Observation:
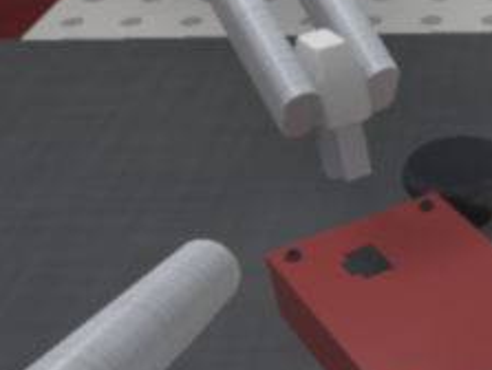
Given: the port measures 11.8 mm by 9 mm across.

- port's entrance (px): (368, 261)
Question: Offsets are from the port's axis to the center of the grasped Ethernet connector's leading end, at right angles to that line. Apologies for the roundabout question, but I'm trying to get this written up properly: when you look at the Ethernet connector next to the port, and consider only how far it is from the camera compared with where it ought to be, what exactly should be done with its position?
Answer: Move it closer to the camera
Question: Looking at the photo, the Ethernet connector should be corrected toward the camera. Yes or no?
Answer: Yes
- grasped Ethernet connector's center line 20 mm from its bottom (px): (332, 93)
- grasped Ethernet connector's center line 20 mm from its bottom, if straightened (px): (335, 95)
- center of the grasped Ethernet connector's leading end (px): (349, 169)
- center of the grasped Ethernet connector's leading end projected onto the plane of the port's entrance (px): (365, 257)
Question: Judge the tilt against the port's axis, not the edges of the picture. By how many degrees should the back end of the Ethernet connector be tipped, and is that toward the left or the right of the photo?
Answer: 1.9°, toward the right.
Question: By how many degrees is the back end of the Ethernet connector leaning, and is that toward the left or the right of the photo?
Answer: 1.9°, toward the left.
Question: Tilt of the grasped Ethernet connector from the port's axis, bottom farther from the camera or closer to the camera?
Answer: closer
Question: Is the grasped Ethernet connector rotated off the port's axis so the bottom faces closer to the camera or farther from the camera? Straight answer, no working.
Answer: closer
